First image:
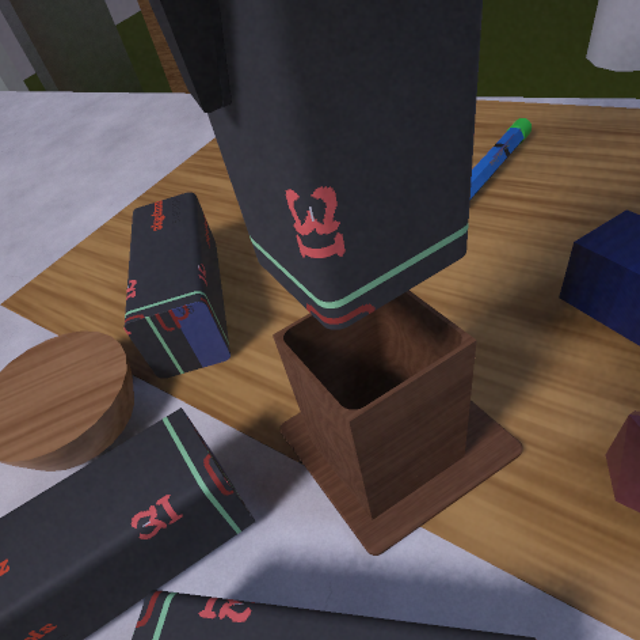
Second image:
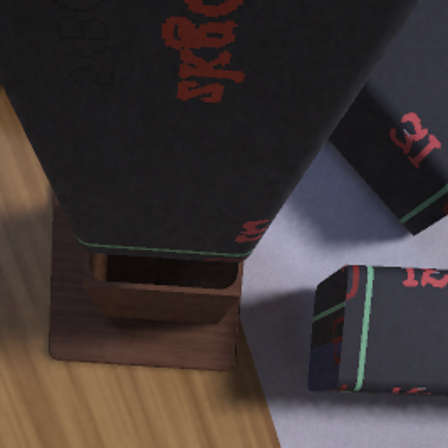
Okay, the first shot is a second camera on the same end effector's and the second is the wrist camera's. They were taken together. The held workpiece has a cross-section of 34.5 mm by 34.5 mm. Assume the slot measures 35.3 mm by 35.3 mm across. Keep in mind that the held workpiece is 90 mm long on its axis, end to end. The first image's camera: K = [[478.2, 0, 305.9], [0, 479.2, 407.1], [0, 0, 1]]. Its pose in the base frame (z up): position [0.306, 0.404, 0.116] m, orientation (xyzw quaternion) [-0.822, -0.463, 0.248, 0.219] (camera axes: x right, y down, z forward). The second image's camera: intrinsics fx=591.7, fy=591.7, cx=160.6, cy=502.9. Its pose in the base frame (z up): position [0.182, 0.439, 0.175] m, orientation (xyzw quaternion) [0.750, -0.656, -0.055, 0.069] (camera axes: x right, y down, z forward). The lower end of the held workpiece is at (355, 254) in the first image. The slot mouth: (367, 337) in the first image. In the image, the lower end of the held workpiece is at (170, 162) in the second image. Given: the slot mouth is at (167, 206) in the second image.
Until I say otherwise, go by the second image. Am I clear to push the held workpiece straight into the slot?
Yes. It's lined up and straight, so slide it straight in.
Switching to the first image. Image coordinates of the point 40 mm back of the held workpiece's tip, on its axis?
(322, 33)
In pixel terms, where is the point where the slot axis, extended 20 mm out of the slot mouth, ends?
(358, 275)
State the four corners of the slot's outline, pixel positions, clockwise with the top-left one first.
(278, 335), (381, 274), (469, 339), (350, 415)
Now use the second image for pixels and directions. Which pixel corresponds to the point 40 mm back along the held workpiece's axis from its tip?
(178, 35)
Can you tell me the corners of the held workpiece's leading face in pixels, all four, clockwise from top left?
(82, 53), (269, 68), (252, 264), (75, 251)
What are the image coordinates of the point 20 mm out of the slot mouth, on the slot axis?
(169, 173)
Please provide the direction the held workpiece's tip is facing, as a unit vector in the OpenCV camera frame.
[-0.01, -0.18, 0.98]
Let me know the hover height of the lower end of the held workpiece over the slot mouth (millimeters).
26 mm
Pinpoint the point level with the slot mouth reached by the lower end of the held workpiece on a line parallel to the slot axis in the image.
(167, 205)
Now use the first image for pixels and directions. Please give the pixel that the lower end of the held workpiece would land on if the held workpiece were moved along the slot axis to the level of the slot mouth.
(368, 337)
